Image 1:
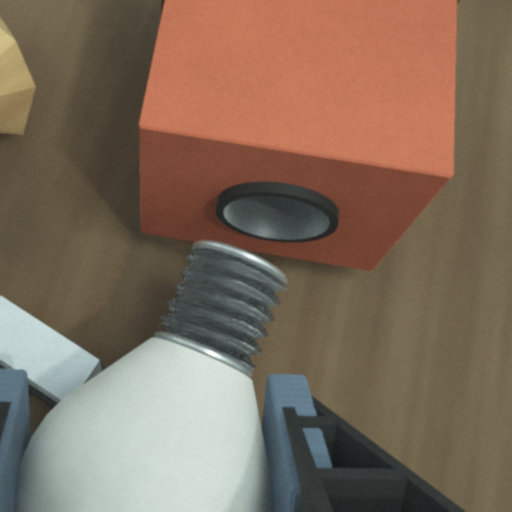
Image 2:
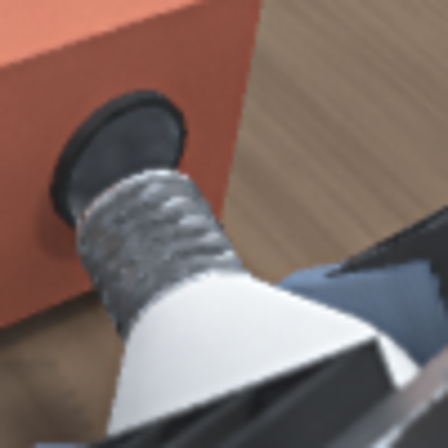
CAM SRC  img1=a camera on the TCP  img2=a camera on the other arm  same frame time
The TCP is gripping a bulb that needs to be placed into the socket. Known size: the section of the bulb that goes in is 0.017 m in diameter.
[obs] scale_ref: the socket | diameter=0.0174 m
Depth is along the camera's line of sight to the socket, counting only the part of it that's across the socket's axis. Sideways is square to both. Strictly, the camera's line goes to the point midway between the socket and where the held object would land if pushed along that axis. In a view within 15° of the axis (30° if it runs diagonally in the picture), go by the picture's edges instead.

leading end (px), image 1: (240, 261)
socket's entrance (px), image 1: (275, 219)
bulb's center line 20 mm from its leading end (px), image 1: (193, 377)
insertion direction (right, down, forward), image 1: [0.17, -0.90, 0.40]
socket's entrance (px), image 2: (124, 167)
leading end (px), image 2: (135, 218)
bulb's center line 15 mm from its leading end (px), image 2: (187, 312)
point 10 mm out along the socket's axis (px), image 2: (175, 213)
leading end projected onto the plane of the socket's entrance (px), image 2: (94, 179)
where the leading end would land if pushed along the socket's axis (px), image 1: (247, 214)
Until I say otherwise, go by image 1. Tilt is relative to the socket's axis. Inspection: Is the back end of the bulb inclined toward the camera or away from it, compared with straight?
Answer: The back end is inclined 6.1° away from the camera.
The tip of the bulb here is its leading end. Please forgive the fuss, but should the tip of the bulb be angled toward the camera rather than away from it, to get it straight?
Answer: No
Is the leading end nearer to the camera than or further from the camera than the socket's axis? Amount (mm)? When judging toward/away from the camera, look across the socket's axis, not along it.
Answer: 0.4 mm nearer
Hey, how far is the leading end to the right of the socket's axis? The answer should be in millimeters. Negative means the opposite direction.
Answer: -4.8
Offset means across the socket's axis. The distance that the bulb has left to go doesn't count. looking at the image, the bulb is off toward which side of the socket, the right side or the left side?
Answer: the left side
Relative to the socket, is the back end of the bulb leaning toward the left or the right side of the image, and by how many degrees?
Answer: Toward the left side, 13.9 degrees
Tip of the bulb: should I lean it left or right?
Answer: Left.
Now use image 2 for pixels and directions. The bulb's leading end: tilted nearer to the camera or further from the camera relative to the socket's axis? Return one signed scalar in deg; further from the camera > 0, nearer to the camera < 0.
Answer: 3.4
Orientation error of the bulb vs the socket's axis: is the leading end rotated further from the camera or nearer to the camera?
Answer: further
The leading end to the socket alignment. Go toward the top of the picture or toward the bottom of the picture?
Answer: up
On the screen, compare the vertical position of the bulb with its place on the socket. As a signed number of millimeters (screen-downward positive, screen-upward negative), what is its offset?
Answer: +3.6 mm
